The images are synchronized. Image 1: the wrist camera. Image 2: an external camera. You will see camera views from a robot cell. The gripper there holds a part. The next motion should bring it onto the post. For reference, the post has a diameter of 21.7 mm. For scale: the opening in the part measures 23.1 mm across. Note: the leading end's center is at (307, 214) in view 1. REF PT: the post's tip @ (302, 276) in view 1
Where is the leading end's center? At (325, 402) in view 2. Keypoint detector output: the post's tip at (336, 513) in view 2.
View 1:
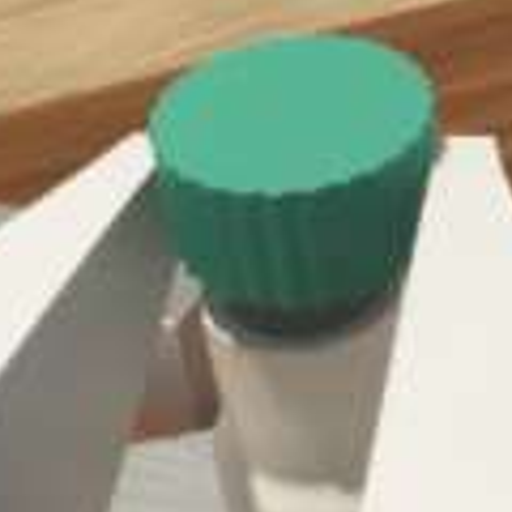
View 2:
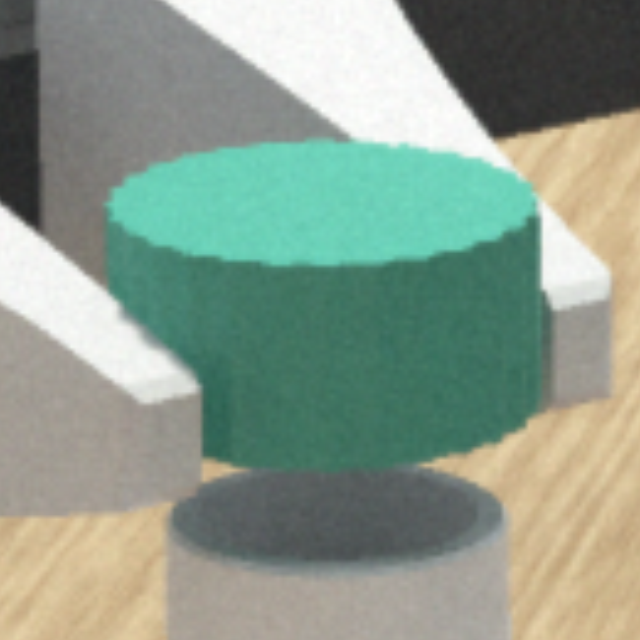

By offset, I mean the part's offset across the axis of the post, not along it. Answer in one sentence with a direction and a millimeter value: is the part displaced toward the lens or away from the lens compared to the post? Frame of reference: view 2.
It is displaced 1.3 mm toward the lens.

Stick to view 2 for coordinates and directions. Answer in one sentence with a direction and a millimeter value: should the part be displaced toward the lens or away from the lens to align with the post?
It should be displaced 1.3 mm away from the lens.

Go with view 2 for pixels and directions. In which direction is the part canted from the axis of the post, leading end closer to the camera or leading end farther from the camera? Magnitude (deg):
0°
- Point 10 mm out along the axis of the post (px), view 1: (290, 200)
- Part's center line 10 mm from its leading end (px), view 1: (295, 132)
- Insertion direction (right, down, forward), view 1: [0.07, 0.84, 0.54]
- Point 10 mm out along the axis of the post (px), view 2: (334, 360)
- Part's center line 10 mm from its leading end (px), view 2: (323, 247)
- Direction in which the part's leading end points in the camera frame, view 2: [0.02, 0.98, 0.18]
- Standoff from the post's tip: 7.7 mm
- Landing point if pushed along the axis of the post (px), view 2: (327, 520)
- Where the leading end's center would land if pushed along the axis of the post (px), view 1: (315, 272)

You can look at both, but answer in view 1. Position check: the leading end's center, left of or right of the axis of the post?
Right

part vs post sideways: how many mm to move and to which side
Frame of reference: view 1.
1.4 mm, left
